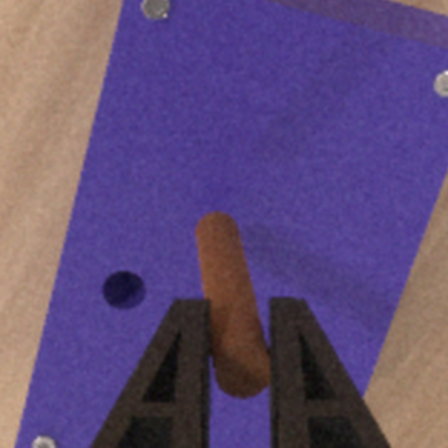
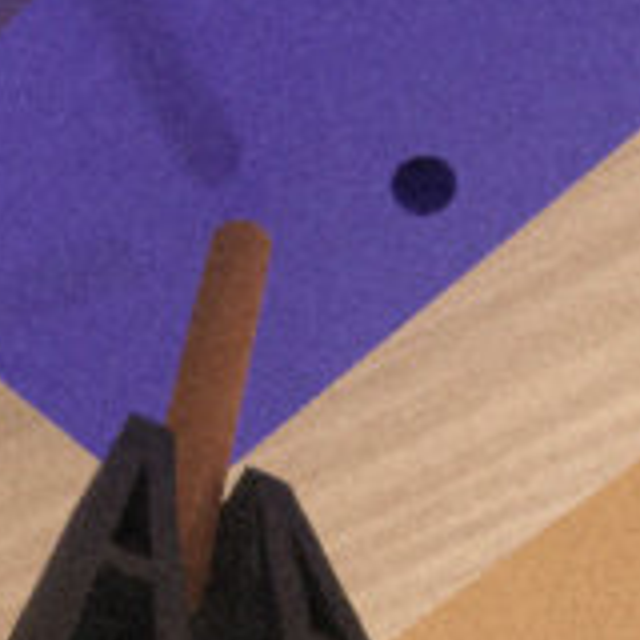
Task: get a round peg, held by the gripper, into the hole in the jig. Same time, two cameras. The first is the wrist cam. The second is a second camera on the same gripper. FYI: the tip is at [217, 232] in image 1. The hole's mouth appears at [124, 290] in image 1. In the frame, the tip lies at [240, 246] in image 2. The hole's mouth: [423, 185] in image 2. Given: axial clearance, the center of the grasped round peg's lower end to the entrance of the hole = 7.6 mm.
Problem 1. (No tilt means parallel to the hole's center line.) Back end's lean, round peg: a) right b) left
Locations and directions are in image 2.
b
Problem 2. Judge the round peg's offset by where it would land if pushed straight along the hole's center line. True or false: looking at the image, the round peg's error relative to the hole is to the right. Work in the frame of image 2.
False
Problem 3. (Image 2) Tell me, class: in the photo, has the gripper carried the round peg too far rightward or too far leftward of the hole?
It has carried it too far leftward.
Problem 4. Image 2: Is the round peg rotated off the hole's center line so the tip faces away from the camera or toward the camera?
Toward
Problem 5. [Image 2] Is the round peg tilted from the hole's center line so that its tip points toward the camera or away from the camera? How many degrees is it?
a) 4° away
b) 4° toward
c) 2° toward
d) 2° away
b
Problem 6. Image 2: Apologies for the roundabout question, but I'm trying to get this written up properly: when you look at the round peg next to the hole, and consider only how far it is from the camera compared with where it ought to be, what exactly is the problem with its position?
It's too far from the camera
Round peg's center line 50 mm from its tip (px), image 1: [237, 338]
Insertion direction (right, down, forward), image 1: [-0.02, -0.42, 0.91]
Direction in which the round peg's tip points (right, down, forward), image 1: [-0.06, -0.32, 0.95]
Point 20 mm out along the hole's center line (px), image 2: [434, 260]
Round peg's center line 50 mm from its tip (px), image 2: [181, 509]
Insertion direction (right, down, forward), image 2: [0.06, -0.52, 0.85]
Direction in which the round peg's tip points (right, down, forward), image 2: [0.15, -0.58, 0.80]
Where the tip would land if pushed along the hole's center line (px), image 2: [242, 218]
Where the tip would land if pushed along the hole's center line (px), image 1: [216, 215]
